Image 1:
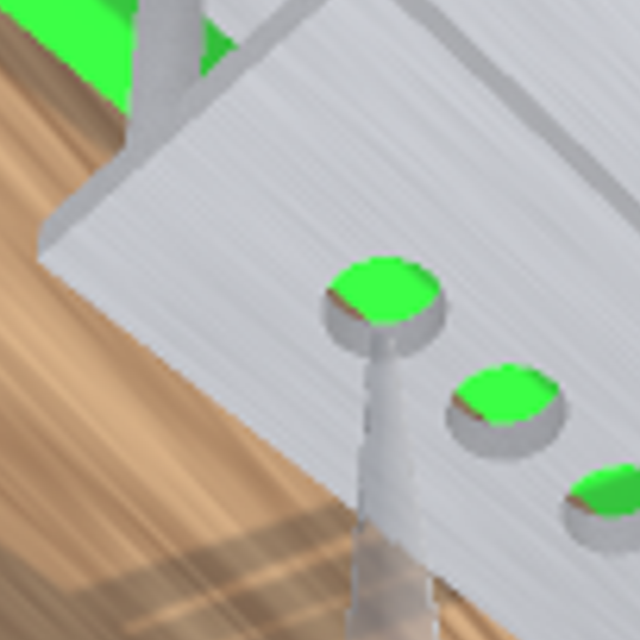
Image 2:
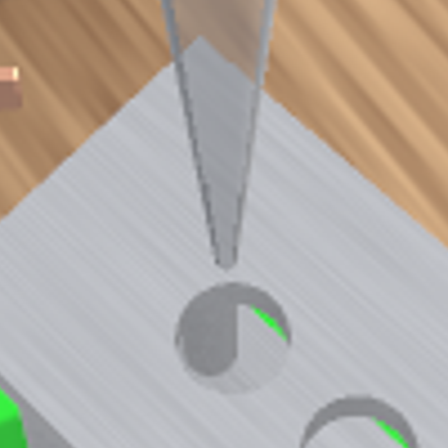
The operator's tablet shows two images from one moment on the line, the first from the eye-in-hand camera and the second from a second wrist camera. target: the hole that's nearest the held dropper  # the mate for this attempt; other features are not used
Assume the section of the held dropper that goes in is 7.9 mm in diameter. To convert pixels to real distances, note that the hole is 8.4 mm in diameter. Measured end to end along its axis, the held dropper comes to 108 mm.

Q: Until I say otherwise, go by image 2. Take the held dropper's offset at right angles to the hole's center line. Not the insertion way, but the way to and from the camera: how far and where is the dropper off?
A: 2.9 mm too far from the camera
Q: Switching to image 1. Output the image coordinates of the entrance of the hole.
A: (384,309)
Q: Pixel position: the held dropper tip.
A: (382,342)
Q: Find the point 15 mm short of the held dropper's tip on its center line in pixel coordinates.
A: (388,494)
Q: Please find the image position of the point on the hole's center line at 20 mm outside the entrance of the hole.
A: (392,505)
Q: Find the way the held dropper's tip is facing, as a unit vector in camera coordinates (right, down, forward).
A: [0.00, -0.73, 0.68]
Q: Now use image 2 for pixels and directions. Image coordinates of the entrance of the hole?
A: (233,337)
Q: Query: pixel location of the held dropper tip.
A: (225,259)
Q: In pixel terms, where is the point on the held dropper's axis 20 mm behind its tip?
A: (222,135)
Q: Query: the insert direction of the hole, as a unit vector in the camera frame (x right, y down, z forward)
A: [0.01, 0.59, 0.81]
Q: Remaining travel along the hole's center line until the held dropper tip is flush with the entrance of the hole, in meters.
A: 0.0074 m
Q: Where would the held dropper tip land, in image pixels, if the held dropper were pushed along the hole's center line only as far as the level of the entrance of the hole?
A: (226,299)
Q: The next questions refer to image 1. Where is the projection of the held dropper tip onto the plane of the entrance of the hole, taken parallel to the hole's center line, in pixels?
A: (379,273)
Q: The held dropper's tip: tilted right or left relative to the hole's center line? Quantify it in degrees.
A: 0 degrees
